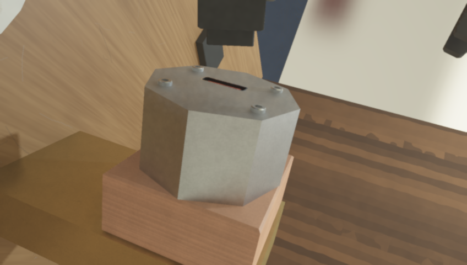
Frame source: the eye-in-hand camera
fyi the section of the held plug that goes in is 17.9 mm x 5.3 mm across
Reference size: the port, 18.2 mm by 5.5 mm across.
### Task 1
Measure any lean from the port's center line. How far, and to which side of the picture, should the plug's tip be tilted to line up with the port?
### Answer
7° to the left
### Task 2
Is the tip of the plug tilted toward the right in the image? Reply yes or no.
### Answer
yes
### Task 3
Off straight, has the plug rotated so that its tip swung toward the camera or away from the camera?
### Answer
Away from the camera
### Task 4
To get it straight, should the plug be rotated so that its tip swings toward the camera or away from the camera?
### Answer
Toward the camera
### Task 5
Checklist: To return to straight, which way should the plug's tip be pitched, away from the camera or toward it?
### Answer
The tip should be pitched 3° toward the camera.
